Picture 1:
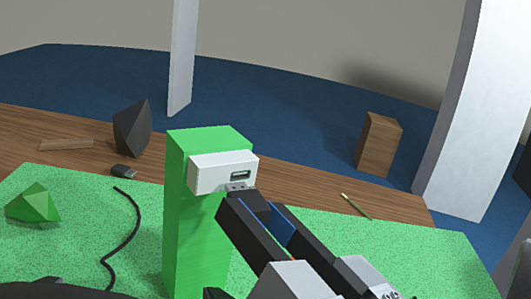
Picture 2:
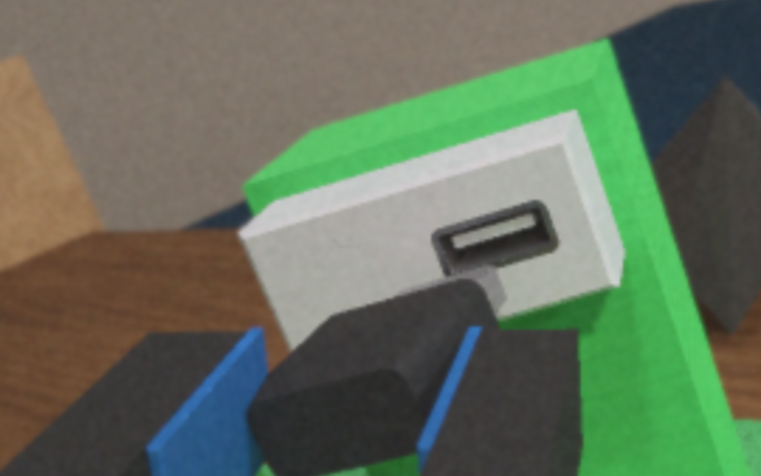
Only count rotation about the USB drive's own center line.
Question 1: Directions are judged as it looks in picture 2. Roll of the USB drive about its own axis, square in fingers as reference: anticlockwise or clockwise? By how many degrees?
19 degrees anticlockwise
